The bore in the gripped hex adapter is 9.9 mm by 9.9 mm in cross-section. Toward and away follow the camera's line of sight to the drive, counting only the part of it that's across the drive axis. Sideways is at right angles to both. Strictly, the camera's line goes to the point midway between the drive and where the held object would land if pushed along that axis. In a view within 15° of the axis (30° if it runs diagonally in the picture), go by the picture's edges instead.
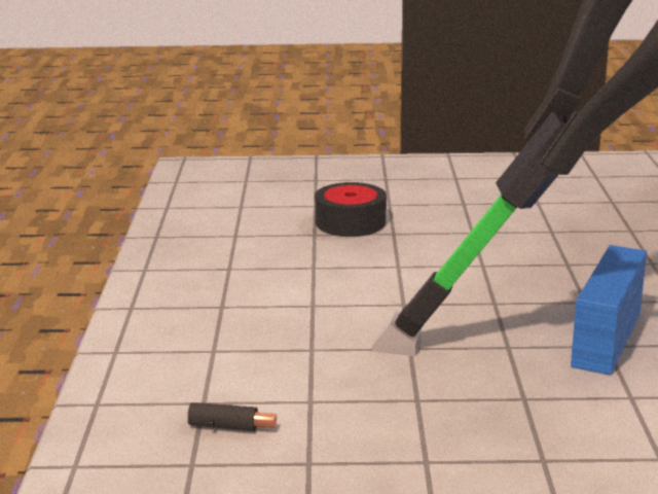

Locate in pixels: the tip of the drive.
(509, 199)

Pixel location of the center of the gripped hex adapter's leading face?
(512, 195)

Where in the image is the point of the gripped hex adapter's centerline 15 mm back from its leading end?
(531, 173)

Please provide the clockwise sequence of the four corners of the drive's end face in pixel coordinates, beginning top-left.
(503, 190), (518, 202), (516, 208), (500, 197)

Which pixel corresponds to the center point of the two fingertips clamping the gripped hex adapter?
(543, 155)

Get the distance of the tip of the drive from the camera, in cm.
55.8 cm

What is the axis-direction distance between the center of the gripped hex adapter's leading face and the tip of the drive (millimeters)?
2.6

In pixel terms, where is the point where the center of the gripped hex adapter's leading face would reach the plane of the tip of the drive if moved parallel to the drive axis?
(509, 199)
